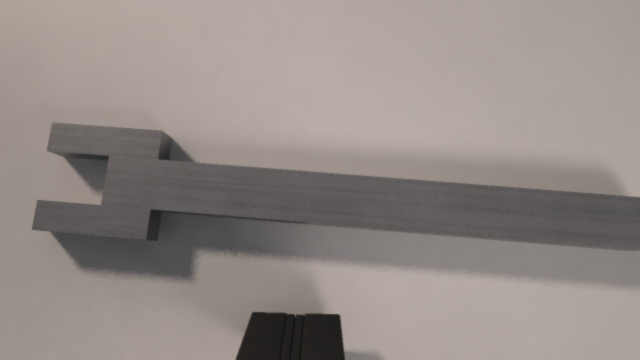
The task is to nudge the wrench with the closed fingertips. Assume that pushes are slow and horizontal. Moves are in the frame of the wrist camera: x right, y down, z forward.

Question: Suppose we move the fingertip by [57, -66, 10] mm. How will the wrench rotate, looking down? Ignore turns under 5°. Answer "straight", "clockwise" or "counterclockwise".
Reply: counterclockwise

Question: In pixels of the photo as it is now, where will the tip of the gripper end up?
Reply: [500, 83]

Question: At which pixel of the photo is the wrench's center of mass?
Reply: [312, 198]

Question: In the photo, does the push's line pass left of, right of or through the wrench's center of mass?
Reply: Right of it

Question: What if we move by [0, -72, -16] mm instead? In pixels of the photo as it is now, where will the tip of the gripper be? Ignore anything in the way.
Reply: [292, 32]

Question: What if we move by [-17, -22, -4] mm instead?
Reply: [226, 246]
